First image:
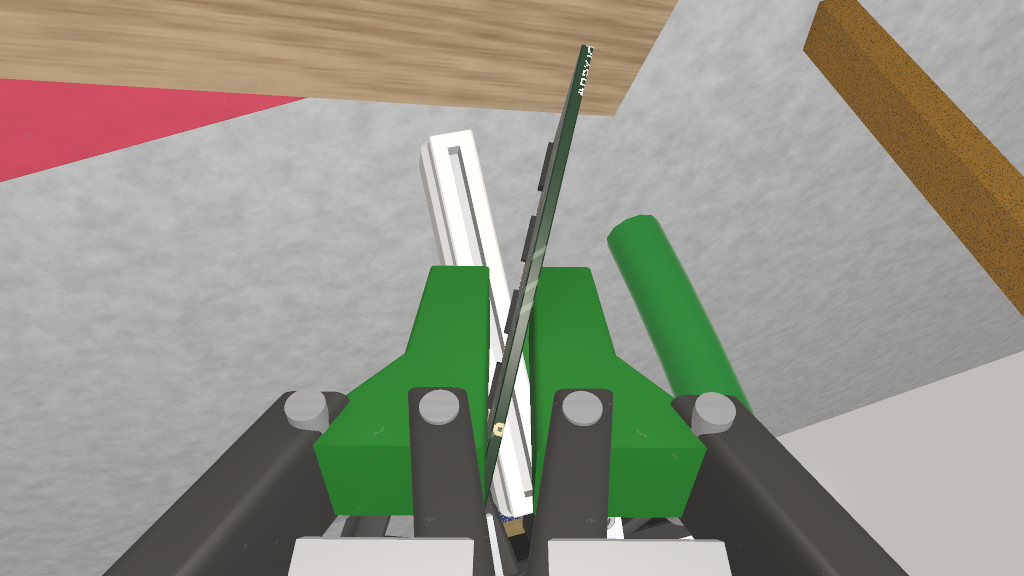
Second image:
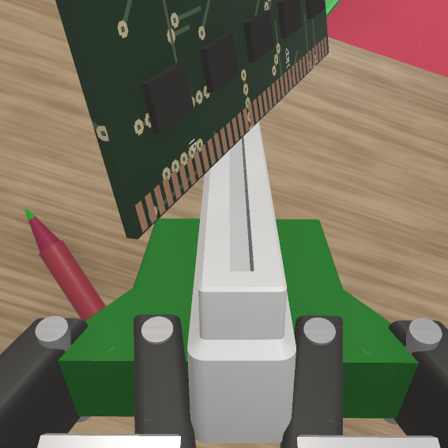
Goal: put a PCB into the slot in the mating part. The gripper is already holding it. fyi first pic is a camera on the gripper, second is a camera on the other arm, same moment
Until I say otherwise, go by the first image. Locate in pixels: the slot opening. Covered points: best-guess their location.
[491, 317]
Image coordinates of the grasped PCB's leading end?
[514, 322]
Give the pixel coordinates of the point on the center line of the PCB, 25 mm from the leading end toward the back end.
[517, 324]
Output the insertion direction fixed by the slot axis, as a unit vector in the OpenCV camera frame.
[-0.16, 0.11, 0.98]
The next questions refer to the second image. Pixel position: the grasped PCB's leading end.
[258, 118]
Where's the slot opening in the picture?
[237, 154]
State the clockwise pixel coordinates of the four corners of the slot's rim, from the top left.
[229, 98], [240, 98], [254, 268], [229, 269]
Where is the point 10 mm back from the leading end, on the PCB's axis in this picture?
[249, 58]
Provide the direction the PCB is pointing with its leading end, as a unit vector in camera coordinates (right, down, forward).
[0.16, 0.85, 0.50]
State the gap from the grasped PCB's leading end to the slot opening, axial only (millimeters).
7
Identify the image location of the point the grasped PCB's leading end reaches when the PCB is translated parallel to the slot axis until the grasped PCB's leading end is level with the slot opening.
[257, 158]
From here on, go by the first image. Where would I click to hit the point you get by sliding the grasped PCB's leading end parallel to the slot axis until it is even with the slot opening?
[509, 324]
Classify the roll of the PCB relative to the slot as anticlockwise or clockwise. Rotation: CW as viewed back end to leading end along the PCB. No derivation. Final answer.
clockwise
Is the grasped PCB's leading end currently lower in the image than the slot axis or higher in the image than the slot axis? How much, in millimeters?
1 mm lower
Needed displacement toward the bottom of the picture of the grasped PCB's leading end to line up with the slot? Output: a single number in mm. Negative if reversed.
-1
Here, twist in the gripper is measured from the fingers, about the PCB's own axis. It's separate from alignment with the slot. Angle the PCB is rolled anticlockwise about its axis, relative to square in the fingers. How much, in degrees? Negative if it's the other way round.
-13
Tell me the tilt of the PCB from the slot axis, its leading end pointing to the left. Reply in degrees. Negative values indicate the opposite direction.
-8
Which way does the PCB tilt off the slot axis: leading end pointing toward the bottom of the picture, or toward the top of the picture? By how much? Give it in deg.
5° up
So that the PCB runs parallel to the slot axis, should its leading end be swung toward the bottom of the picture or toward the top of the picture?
down
